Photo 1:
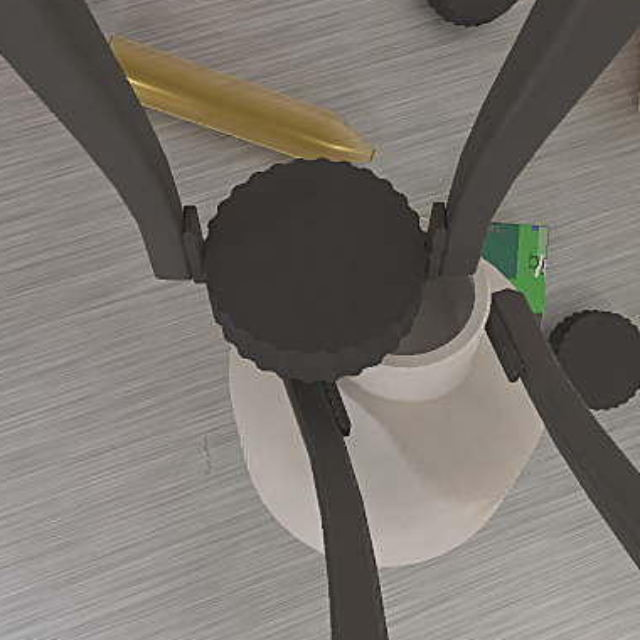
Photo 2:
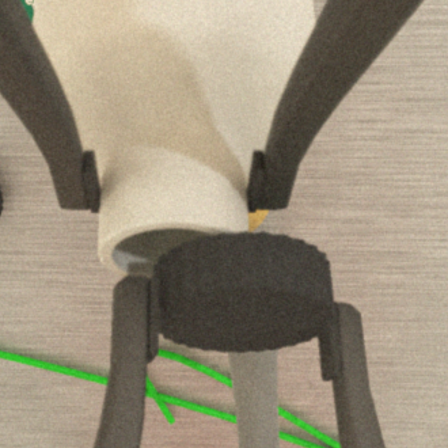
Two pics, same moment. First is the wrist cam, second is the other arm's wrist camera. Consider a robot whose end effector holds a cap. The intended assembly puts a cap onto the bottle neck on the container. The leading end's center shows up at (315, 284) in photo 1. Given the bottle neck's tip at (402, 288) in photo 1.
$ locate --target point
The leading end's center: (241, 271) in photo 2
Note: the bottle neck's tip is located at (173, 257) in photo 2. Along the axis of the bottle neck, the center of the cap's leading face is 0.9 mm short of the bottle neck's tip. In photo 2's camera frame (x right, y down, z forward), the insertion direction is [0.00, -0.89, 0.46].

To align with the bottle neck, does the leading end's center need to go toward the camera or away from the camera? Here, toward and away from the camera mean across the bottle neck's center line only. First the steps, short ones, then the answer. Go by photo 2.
Photo 2: leading end at (241, 271), bottle neck at (173, 257)
Photo 1: leading end at (315, 284), bottle neck at (402, 288)
Let g be the gap along the axis, d the offset away from photo 2's camera, and s the offset to the right in photo 2
s ≈ 13.7 mm
In photo 2 it looks 3.0 mm out along the axis: 0.9 g + 0.43 d - 0.02 s = 3.0
In photo 1 it looks -14.7 mm across the axis (right is positive): -0.53 d - 0.85 s = -14.7
Solving: g = 0.9 mm, d = 5.8 mm
Answer: toward
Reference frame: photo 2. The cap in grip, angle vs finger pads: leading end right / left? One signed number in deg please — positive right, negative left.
0
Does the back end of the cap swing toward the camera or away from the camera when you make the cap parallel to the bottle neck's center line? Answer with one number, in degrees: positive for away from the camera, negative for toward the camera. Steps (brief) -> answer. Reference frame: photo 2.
Leading end at (241, 271)
10 mm back along its center line: (242, 316)
If it were straight, that would be at (242, 316)
The difference has a component of 0.0 px away from the camera
At about 1.81 px/mm, that's 0.0 / 1.81 = 0.0 mm
Its back end leans asin(0.0 / 10) = 0° that way
Answer: 0
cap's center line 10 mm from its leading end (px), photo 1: (315, 255)
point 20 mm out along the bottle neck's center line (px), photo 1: (411, 227)
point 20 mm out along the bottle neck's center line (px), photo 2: (173, 351)
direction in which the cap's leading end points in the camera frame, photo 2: [0.00, -0.89, 0.46]
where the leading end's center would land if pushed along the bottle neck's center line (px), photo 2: (240, 267)
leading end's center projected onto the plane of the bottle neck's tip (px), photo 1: (315, 286)
